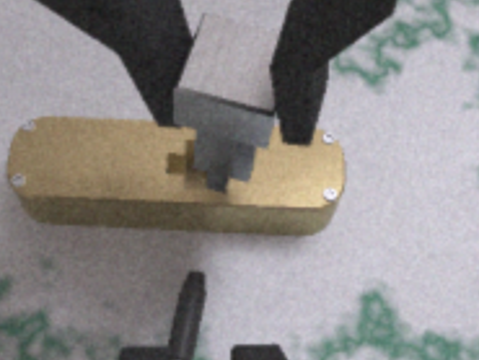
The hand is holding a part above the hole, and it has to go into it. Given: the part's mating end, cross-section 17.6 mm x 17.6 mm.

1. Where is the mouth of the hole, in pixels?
(196, 164)

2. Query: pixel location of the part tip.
(223, 167)

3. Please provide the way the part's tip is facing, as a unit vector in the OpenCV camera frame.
[-0.02, 0.38, 0.93]

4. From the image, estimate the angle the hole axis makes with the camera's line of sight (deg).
31°

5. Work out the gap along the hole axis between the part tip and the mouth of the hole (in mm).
14.4 mm

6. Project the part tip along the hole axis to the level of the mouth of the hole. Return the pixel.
(222, 189)

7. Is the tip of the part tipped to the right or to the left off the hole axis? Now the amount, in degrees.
Left, 2°

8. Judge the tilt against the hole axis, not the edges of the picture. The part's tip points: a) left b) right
a

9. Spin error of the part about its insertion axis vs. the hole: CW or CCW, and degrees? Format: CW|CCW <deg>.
CW 14

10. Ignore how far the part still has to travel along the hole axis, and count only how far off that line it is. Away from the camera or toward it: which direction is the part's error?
Toward the camera.

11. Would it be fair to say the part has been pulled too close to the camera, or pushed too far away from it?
pulled
